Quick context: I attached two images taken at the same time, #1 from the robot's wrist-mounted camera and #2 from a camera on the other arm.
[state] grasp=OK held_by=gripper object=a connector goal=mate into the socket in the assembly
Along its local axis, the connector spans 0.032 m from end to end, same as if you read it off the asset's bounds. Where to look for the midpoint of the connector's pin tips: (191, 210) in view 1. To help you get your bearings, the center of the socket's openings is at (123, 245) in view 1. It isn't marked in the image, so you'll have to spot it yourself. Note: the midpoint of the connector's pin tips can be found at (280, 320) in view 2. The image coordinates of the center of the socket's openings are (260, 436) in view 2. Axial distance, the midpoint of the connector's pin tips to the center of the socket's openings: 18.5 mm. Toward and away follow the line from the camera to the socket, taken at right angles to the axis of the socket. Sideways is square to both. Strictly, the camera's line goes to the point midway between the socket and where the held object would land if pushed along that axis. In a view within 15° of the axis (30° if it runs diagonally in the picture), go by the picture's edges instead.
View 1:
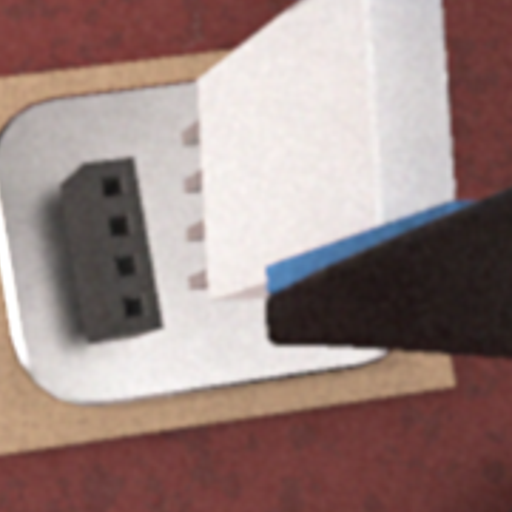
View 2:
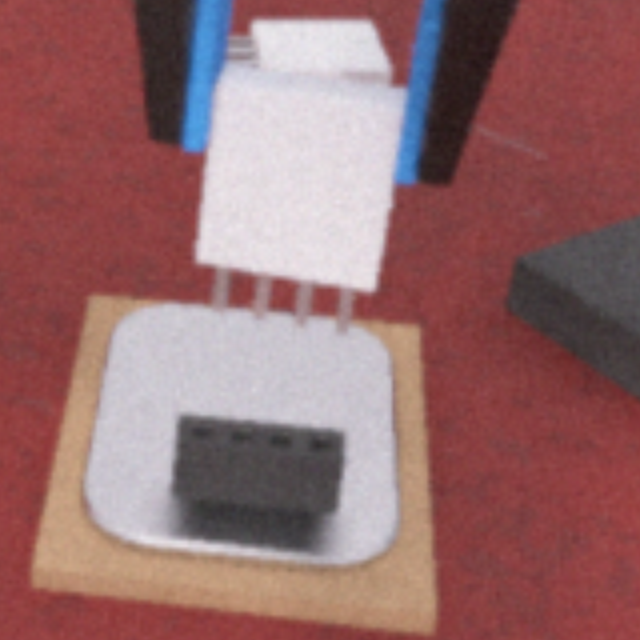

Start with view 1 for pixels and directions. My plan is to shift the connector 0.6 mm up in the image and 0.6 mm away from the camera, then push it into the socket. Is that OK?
No. Roll the connector 7 deg counterclockwise, as seen from its rear end. Then make that move, and slide it straight in.
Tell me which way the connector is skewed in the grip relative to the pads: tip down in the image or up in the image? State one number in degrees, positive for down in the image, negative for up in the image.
0
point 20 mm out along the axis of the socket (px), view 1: (200, 199)
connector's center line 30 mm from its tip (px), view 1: (393, 106)
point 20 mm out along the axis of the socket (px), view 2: (275, 308)
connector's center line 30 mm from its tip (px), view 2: (310, 100)
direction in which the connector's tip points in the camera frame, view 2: [-0.02, 0.84, 0.54]
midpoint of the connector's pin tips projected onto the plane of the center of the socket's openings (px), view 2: (266, 438)
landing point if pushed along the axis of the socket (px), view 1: (122, 251)
